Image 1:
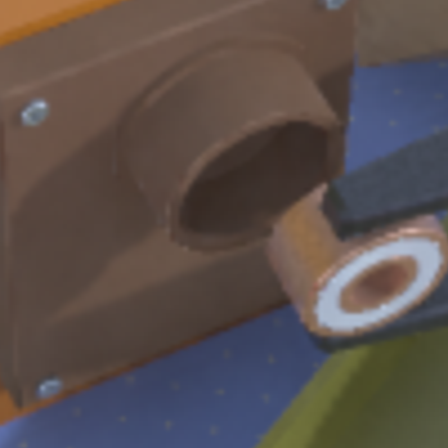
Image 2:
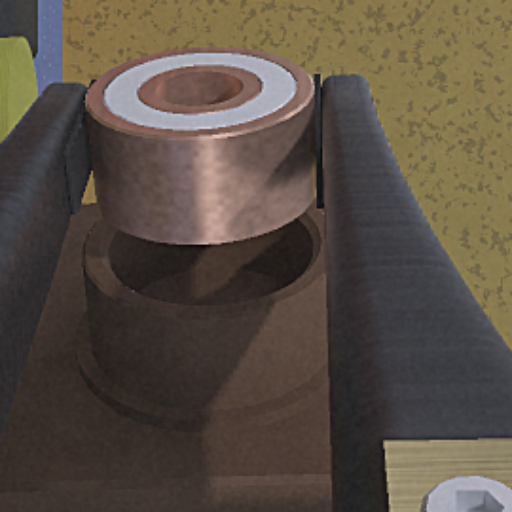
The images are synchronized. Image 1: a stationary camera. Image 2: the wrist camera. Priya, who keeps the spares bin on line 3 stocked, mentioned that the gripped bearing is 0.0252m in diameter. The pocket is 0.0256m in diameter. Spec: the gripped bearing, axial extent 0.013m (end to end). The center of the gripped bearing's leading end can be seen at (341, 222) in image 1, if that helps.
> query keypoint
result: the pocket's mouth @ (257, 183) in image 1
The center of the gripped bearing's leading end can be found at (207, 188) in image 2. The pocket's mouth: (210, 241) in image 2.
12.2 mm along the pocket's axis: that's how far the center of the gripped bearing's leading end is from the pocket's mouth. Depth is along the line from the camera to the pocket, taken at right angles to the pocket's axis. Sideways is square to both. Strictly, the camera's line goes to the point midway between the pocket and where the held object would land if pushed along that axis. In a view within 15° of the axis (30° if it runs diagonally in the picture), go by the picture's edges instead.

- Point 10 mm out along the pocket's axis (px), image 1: (288, 231)
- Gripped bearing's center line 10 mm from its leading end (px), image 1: (371, 272)
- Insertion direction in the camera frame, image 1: [-0.44, -0.68, 0.58]
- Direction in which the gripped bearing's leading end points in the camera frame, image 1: [-0.40, -0.71, 0.57]
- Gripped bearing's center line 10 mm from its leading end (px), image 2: (201, 108)
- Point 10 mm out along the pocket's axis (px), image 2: (207, 171)
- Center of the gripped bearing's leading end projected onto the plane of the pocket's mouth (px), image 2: (210, 277)
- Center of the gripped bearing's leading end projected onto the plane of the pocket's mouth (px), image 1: (303, 164)

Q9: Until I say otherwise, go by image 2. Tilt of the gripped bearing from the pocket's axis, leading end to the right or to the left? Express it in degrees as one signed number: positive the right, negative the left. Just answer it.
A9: +1

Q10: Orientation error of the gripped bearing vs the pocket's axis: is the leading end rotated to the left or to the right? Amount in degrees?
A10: Right, 1°

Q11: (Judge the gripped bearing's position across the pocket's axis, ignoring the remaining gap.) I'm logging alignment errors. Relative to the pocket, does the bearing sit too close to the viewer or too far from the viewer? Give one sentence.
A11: It sits too close to the viewer.

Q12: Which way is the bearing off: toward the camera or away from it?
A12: Toward the camera, 8.1 mm.
